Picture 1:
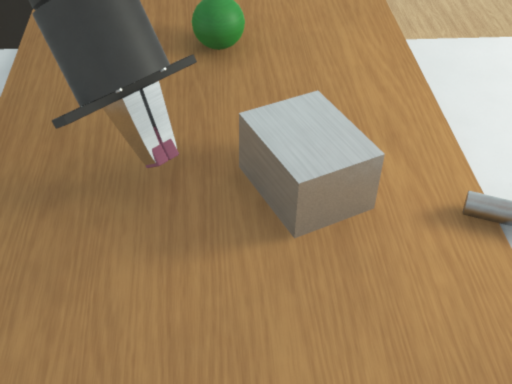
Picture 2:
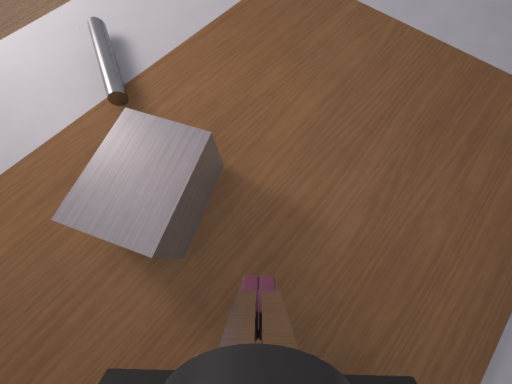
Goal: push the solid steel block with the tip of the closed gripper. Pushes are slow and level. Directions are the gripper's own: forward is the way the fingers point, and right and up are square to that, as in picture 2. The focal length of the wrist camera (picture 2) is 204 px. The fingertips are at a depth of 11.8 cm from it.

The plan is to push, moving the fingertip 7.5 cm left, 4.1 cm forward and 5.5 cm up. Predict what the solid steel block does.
It slides along with almost no turn.

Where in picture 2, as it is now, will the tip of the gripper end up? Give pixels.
(151, 177)
